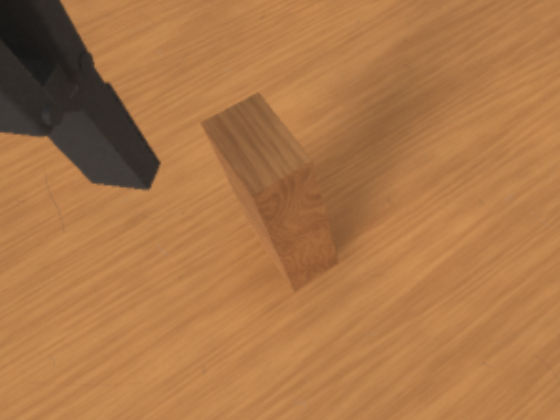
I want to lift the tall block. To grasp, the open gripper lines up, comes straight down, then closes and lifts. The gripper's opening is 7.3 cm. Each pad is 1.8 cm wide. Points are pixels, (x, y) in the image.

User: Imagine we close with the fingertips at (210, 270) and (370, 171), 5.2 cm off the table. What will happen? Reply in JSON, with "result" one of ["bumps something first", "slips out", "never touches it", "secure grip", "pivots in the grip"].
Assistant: {"result": "secure grip"}
